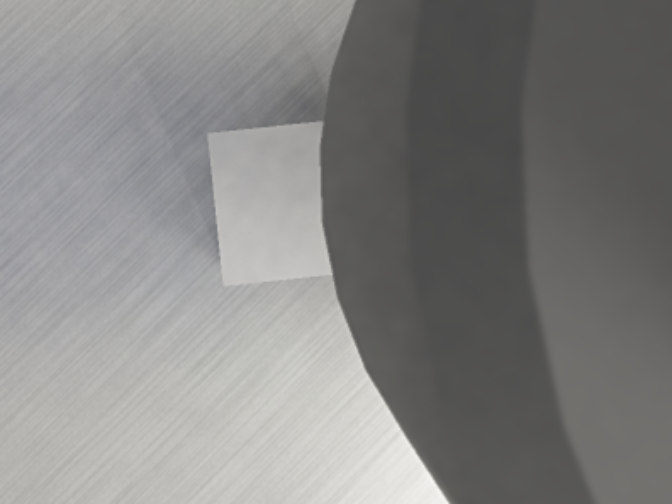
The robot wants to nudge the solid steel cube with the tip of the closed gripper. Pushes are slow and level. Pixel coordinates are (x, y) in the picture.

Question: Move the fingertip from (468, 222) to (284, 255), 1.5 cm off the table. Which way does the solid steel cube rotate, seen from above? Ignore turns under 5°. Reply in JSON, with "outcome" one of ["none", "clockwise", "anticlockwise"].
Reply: {"outcome": "clockwise"}
